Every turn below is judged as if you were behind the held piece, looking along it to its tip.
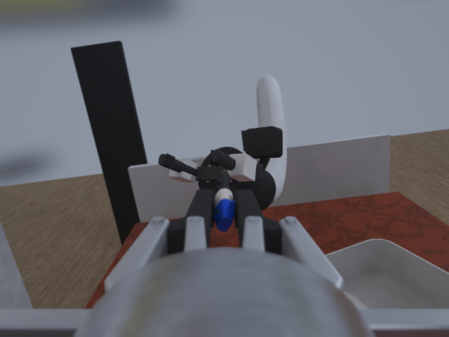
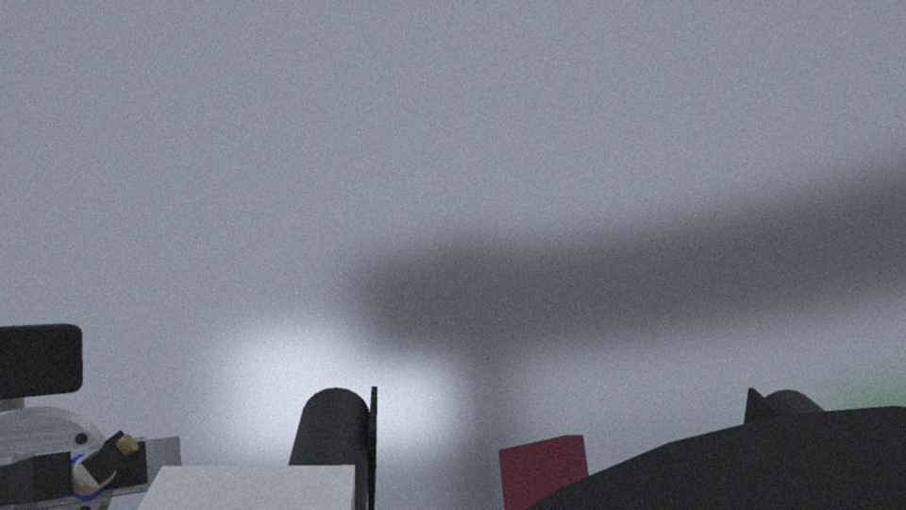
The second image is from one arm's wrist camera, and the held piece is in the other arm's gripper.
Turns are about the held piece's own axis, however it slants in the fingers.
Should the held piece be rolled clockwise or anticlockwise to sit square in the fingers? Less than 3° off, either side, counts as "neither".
Anticlockwise

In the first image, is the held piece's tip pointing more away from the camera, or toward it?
Away
